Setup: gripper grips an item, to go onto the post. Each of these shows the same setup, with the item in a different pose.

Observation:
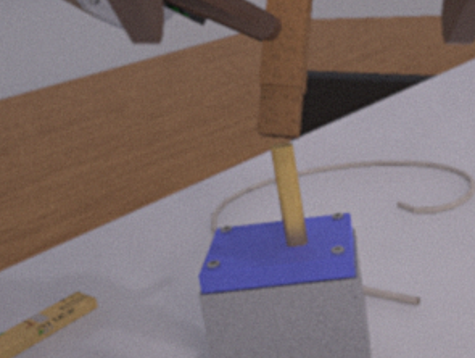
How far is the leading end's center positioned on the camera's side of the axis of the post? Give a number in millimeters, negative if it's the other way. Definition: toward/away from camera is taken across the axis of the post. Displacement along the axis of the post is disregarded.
1
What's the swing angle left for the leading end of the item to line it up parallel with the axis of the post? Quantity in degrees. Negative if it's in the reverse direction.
-14
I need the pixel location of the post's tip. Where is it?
(281, 145)
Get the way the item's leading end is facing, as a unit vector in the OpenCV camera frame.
[-0.08, 0.98, -0.15]

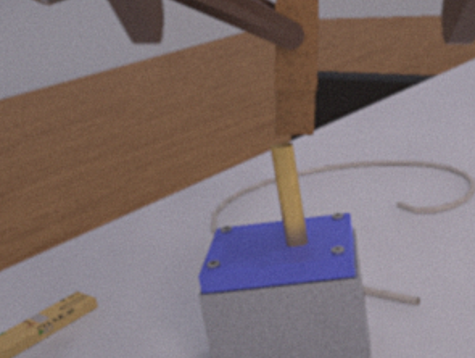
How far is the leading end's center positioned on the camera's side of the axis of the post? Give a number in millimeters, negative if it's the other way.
-10
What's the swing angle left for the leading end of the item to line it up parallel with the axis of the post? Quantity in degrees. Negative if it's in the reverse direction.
-10
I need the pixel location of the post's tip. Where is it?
(281, 145)
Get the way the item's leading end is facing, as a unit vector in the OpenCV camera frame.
[-0.02, 0.96, 0.26]

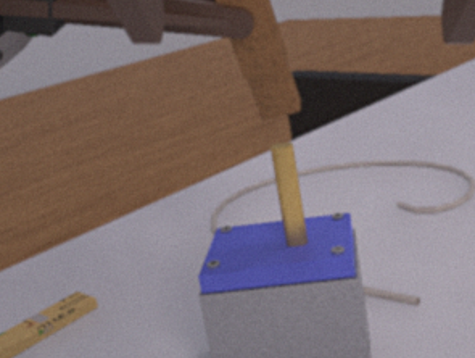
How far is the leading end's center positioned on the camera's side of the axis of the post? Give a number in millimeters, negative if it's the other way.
-1
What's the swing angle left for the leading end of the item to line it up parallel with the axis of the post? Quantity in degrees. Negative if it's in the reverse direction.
9
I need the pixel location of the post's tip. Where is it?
(281, 145)
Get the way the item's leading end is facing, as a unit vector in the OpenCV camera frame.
[0.29, 0.88, 0.38]

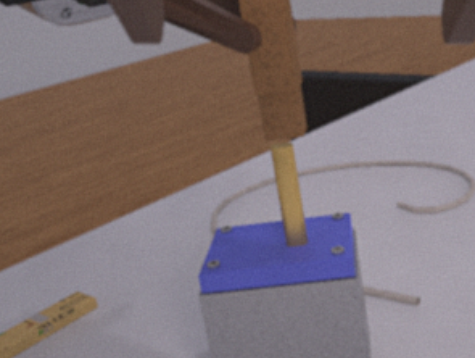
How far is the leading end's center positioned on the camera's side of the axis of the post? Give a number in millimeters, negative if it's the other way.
1
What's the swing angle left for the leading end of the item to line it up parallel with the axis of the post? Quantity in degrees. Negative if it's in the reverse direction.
0
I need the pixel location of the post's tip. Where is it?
(281, 145)
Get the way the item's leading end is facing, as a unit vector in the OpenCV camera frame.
[0.14, 0.96, 0.25]

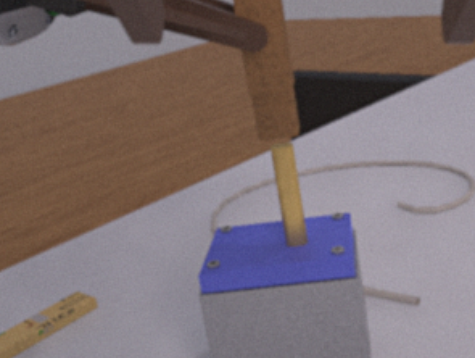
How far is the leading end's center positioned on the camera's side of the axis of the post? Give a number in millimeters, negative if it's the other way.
0
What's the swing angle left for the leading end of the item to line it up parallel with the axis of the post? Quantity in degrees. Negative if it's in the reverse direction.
0
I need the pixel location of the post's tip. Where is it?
(281, 145)
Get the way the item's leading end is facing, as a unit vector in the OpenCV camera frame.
[0.14, 0.96, 0.25]

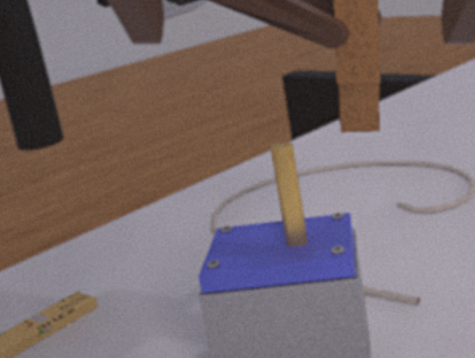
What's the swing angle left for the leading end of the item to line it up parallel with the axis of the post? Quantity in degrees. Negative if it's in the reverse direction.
-6
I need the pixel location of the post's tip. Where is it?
(281, 145)
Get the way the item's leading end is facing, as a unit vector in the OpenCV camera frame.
[0.04, 0.99, 0.10]

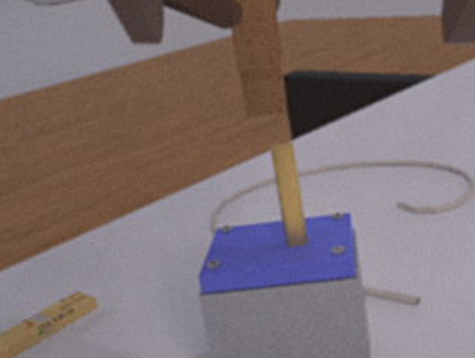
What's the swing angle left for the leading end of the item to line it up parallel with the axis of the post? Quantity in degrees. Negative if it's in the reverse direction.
-2
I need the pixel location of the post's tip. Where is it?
(281, 145)
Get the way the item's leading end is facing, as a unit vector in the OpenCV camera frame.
[0.11, 0.93, 0.36]

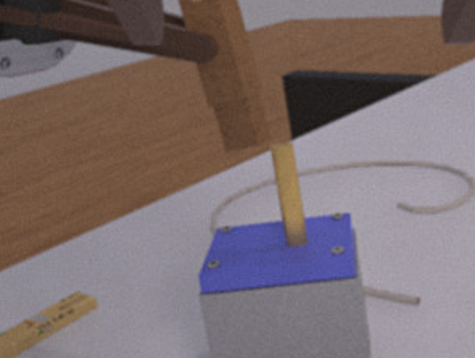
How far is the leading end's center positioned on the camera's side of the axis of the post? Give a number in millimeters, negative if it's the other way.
1
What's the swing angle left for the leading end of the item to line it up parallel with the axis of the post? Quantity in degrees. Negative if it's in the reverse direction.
6
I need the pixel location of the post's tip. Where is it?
(281, 145)
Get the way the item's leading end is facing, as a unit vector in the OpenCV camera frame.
[0.26, 0.96, 0.11]
